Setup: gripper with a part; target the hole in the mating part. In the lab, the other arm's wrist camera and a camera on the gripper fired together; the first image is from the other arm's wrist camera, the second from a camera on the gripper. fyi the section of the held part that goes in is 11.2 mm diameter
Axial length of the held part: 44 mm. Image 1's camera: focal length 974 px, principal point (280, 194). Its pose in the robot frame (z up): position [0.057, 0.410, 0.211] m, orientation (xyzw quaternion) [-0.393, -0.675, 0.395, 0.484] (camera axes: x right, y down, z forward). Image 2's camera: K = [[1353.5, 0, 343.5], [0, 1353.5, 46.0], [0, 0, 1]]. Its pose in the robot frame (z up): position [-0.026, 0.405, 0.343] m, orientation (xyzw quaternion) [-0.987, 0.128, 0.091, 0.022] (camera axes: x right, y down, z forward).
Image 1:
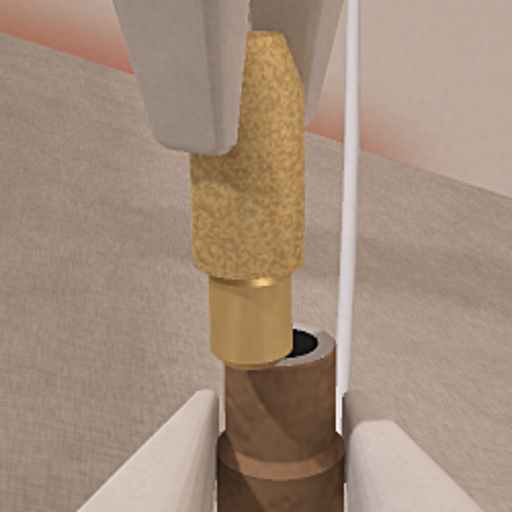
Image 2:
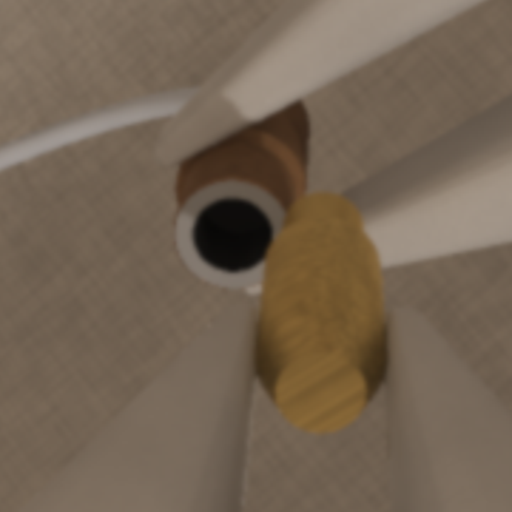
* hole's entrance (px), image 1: (280, 342)
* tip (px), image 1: (251, 358)
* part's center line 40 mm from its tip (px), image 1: (245, 64)
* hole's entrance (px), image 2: (232, 235)
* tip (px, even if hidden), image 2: (323, 224)
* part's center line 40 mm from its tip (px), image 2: (321, 375)
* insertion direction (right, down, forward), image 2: [-0.01, -0.27, 0.96]
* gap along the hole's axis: 0.31 cm
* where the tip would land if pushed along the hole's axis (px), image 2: (323, 215)
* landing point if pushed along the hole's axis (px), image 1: (252, 379)

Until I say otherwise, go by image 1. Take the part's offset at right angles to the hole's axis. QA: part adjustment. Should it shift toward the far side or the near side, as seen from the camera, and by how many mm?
Far side, 12.4 mm

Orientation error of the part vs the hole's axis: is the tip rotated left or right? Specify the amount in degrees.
right, 0.8°

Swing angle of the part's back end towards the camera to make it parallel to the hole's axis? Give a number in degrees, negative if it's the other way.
0.3

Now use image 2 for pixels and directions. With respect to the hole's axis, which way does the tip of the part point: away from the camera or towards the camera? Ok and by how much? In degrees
towards, 0.8°

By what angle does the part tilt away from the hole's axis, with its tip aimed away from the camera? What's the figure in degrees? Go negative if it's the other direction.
-0.8

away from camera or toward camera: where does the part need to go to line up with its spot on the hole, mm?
away from camera, 4.3 mm
